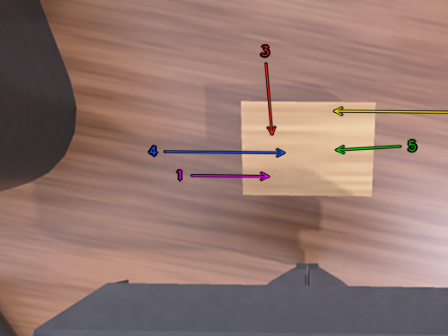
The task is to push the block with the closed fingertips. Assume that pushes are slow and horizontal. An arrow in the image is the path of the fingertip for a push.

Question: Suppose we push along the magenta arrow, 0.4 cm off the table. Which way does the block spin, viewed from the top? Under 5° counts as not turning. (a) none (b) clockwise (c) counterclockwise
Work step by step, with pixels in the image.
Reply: The push goes from [191, 175] to [268, 176].
In the image, it goes mostly right.
The center of mass is at [307, 150].
The push's line passes below the center of mass.
Pushing right, below the center of mass, turns it counterclockwise.
Answer: c
